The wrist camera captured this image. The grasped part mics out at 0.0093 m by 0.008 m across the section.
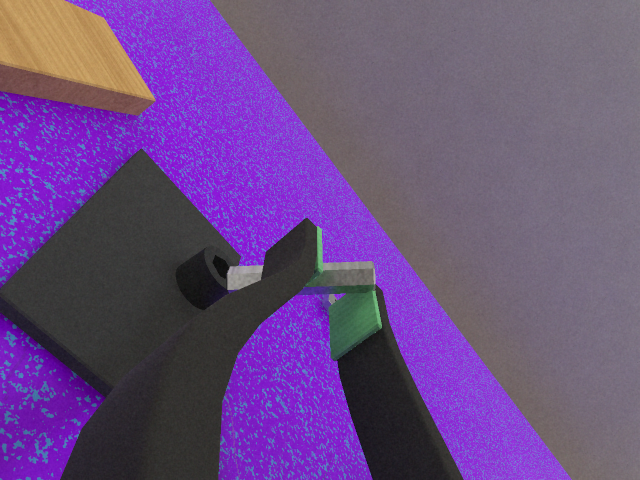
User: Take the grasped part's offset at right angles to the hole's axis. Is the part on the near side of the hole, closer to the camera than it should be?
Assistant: Yes
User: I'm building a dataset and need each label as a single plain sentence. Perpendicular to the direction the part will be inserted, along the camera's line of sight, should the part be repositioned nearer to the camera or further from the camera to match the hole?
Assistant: It should be repositioned further from the camera.
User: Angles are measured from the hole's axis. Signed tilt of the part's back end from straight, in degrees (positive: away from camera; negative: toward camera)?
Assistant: +12°
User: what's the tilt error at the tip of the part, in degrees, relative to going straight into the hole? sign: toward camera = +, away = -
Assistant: +12°
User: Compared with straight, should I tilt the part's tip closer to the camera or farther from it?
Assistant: Farther from the camera.
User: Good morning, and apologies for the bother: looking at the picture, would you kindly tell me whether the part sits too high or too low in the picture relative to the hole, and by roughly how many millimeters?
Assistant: Too low, by 4.6 mm
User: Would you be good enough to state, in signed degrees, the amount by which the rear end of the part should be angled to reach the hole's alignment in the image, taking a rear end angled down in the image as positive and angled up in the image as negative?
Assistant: -31°
